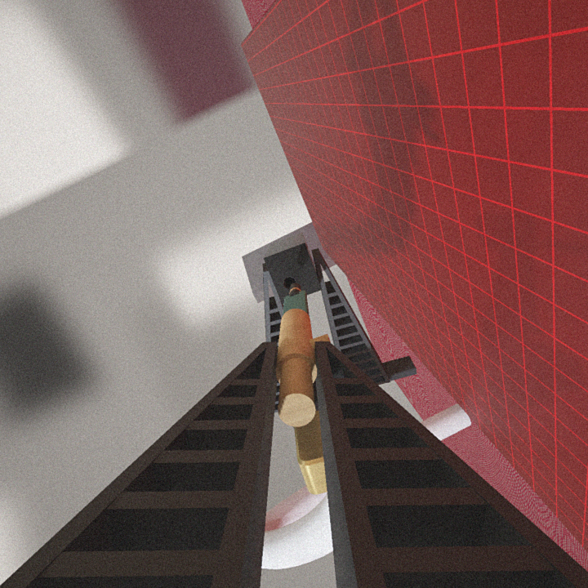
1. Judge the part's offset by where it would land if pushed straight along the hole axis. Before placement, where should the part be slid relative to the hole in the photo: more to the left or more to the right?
It should be slid more to the left.

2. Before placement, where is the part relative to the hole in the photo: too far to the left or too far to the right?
It's too far to the right.
